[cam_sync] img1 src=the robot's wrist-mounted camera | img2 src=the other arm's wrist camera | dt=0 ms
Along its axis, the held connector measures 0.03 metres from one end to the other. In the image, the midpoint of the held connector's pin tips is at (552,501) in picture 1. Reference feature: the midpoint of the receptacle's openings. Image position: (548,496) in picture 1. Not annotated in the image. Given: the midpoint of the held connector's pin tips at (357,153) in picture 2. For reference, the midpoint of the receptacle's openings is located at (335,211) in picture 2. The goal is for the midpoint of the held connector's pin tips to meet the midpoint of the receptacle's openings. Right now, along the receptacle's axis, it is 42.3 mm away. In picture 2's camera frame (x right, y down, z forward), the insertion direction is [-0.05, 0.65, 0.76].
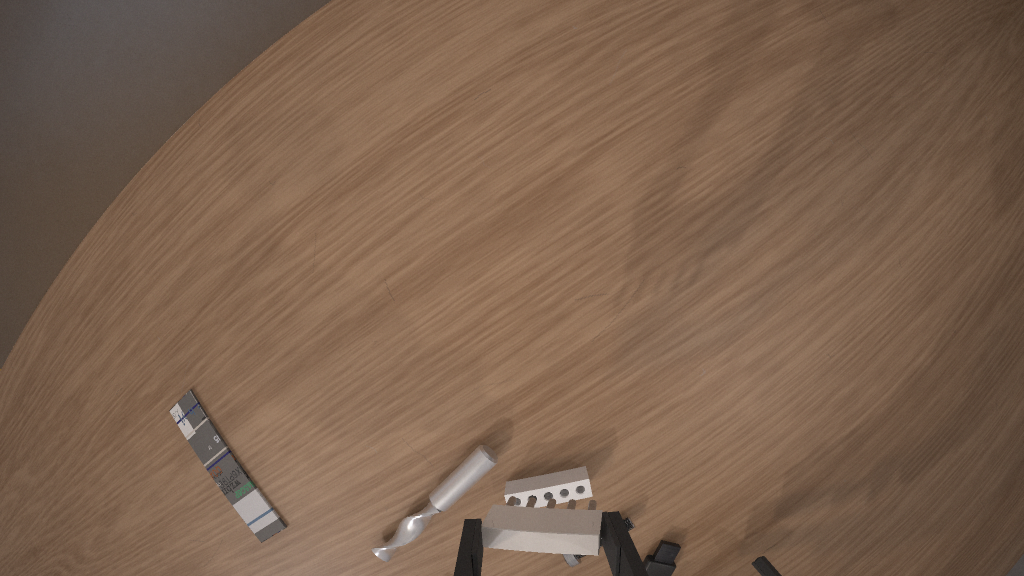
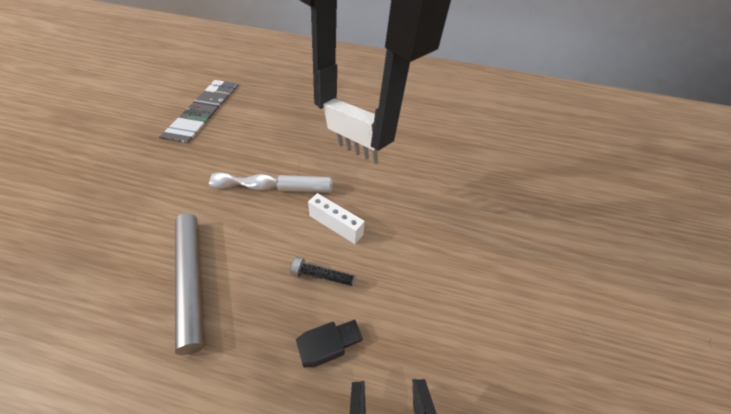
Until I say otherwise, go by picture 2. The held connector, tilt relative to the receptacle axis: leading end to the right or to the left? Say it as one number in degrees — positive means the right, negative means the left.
9
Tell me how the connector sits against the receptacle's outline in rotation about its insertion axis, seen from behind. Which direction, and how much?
Clockwise, 10 degrees
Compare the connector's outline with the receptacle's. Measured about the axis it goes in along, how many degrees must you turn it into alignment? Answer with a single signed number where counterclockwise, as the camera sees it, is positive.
+10 degrees
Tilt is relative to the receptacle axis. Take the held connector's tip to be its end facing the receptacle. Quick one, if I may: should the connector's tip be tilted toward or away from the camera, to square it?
Away
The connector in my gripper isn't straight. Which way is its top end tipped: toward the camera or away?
Away from the camera.
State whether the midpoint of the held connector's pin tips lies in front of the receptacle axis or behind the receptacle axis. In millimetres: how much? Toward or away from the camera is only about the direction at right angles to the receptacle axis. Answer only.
Behind, 12.3 mm
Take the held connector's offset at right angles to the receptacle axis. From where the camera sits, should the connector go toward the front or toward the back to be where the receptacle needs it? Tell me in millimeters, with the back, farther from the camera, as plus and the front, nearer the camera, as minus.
-12.3 mm
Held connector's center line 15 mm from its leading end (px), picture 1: (546,520)
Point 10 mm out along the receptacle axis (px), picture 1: (549,505)
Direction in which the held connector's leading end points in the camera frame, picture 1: [0.23, -0.07, 0.97]
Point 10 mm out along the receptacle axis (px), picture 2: (335,201)
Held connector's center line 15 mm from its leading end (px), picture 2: (354,132)
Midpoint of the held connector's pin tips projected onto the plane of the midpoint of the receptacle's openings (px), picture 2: (355,198)
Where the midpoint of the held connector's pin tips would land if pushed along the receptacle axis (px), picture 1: (549,462)
